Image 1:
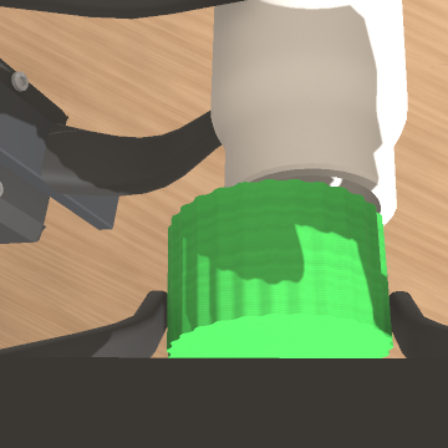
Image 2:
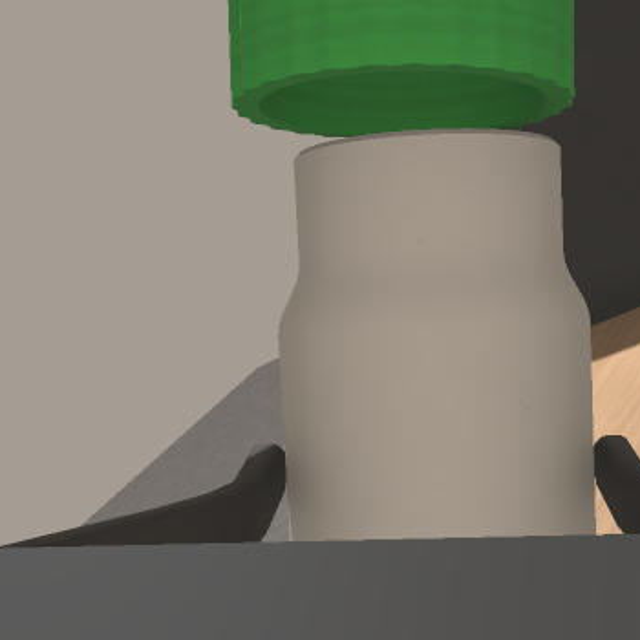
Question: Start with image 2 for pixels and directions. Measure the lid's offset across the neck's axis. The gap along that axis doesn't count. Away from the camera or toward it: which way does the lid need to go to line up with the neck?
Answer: away
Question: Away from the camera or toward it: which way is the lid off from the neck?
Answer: toward
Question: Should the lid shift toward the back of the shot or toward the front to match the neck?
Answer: Toward the back
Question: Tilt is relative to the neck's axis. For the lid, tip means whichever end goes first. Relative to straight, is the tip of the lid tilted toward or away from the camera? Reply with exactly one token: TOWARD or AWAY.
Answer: TOWARD
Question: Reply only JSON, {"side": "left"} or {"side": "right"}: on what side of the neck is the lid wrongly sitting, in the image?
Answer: {"side": "left"}
